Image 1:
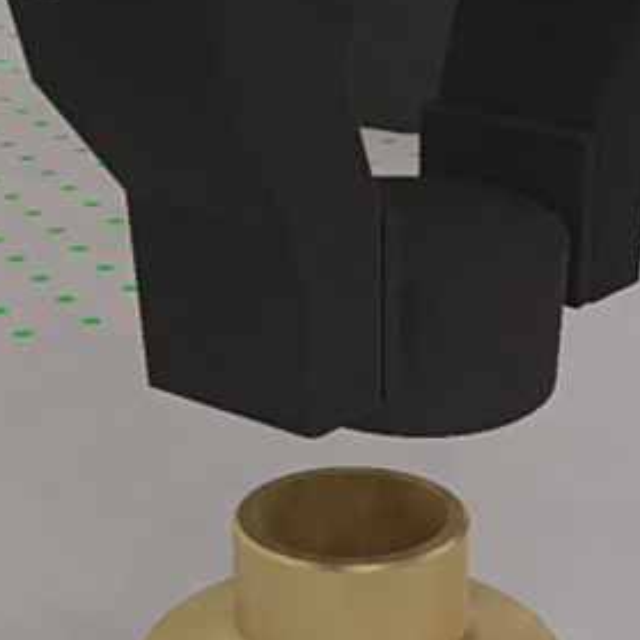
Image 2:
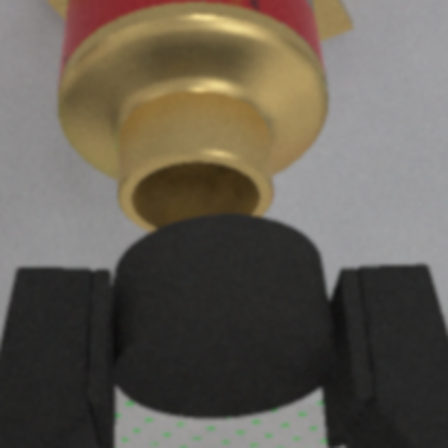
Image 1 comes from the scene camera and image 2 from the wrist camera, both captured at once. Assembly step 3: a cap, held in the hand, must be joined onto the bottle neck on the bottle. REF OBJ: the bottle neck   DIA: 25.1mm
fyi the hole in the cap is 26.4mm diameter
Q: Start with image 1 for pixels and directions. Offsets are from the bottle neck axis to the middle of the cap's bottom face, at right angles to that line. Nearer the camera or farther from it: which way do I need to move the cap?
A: Farther from it.
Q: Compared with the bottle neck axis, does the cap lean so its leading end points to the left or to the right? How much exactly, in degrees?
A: left, 2.3°
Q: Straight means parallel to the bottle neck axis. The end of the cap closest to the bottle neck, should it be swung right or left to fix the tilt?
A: It should be swung right.
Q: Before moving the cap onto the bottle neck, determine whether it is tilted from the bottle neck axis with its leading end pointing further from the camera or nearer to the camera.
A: further
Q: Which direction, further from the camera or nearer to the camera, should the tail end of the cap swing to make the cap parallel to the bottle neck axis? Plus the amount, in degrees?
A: further, 3.9°
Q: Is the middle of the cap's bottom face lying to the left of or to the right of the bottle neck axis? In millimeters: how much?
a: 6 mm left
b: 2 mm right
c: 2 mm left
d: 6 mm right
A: d
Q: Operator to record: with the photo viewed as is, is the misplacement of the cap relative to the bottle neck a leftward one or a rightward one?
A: Rightward
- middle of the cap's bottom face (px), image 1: (408, 371)
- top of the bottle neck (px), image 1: (350, 513)
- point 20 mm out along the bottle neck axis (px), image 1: (351, 335)
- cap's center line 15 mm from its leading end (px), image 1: (416, 229)
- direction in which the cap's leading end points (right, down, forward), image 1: [-0.03, 0.89, 0.46]
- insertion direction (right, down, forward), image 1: [0.01, 0.92, 0.39]
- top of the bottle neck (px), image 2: (195, 200)
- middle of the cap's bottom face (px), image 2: (218, 276)
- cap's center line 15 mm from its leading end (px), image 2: (226, 372)
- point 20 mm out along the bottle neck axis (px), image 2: (198, 312)
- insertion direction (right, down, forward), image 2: [-0.01, -0.77, 0.63]
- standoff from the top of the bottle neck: 19 mm
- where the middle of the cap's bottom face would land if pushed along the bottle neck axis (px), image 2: (213, 165)
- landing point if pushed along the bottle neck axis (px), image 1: (406, 546)
